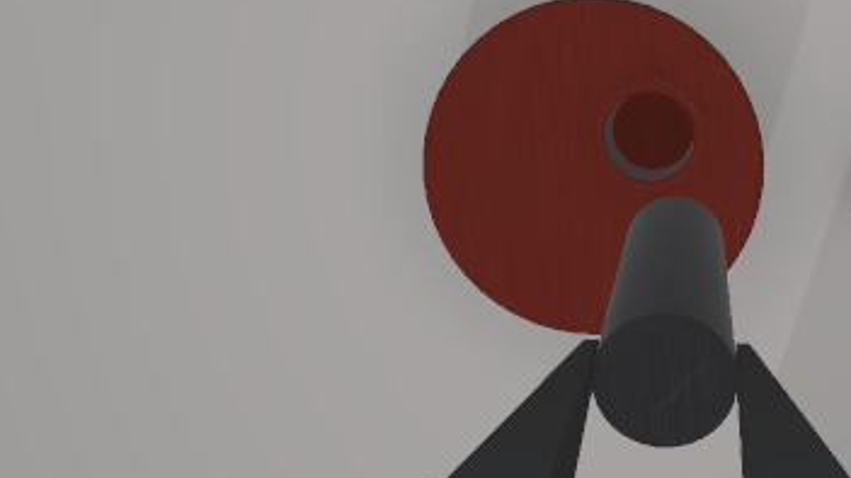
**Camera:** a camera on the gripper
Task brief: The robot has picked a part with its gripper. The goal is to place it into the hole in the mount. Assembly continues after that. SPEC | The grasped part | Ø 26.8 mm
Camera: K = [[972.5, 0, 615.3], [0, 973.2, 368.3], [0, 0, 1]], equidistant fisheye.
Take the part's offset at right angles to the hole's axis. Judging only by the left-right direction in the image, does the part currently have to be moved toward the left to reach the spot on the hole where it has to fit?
Yes

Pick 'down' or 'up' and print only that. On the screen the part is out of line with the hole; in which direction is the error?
down

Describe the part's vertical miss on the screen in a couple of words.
Too far down

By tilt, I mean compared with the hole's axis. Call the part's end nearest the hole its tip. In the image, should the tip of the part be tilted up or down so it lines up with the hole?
down
